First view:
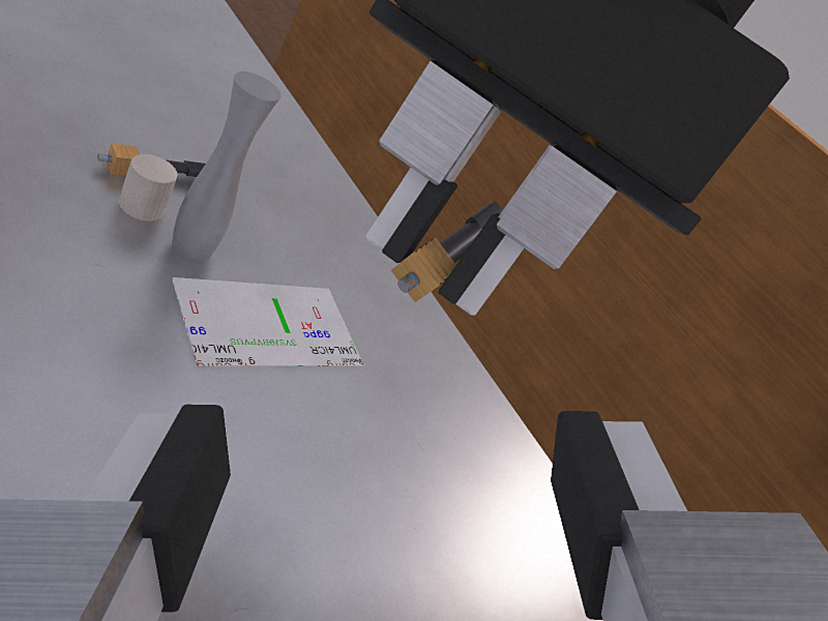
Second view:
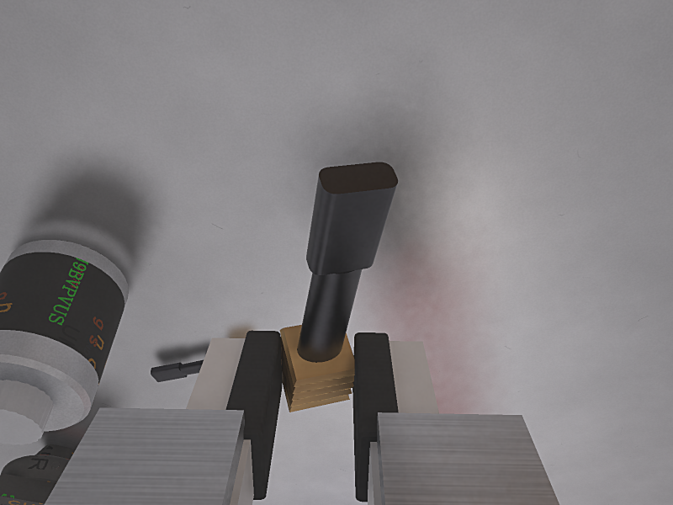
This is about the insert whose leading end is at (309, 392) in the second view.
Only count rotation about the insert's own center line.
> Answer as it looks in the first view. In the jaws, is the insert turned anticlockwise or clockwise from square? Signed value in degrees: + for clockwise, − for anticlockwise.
17

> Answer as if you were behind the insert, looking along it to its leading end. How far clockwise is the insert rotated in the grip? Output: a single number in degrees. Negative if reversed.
-17

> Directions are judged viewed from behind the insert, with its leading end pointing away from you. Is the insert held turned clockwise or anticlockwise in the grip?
anticlockwise

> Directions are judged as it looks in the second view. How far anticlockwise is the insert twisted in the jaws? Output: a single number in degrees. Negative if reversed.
17
